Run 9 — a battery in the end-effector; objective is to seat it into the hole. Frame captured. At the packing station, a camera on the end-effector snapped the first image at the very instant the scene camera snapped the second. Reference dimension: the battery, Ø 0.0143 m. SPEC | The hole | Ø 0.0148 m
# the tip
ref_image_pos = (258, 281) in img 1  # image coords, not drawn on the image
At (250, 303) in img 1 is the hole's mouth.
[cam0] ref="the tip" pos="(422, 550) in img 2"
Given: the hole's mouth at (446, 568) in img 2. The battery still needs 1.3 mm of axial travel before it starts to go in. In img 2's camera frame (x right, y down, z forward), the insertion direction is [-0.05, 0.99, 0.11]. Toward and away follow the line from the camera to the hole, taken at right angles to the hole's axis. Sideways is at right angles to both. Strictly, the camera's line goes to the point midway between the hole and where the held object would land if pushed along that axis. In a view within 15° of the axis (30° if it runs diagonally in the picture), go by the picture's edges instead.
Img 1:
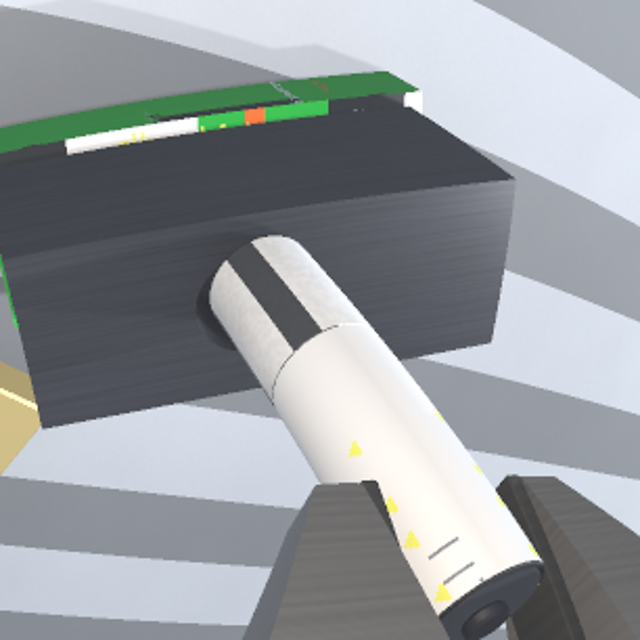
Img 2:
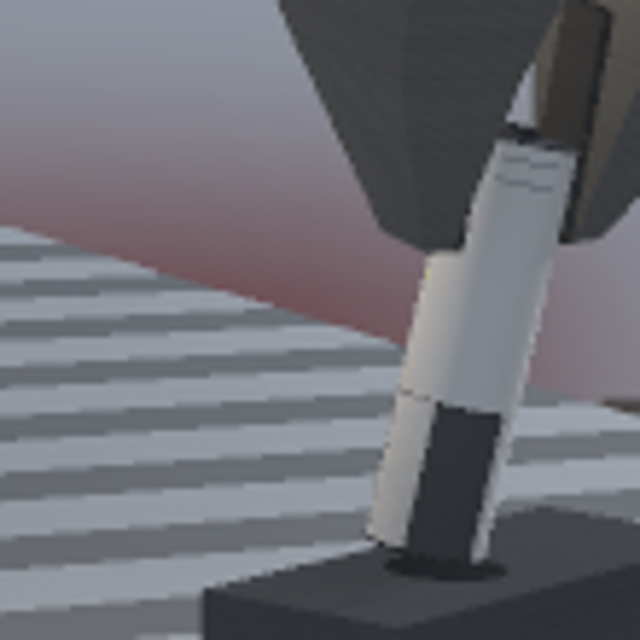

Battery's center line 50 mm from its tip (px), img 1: (482, 615)
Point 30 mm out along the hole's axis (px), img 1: (335, 458)
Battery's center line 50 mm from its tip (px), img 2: (519, 136)
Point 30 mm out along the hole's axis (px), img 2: (458, 314)
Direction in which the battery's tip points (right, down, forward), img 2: [-0.23, 0.97, 0.06]
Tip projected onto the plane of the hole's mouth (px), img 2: (422, 561)
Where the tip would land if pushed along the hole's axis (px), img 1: (255, 276)
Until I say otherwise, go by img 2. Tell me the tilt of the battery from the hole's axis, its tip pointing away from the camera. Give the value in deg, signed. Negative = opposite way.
-3
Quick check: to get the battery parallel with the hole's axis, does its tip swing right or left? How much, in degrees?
Right, 10°
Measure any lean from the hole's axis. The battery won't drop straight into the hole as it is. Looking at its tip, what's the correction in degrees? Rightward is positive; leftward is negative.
+10°
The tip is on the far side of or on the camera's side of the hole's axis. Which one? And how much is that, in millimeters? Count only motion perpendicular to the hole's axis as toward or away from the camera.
Far side, 2.9 mm
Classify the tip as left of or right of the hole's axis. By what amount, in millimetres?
Left, 2.8 mm
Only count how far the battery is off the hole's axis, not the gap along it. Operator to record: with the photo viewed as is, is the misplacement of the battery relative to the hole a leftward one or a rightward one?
Leftward
